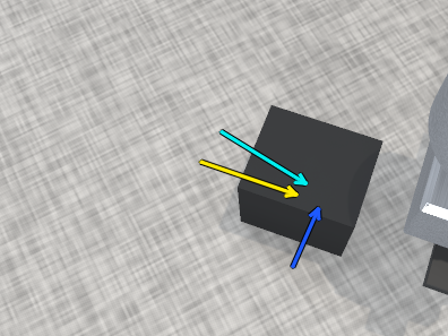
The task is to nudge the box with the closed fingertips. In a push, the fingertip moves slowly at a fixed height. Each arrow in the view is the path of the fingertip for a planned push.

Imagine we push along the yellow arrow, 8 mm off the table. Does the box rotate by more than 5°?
No.
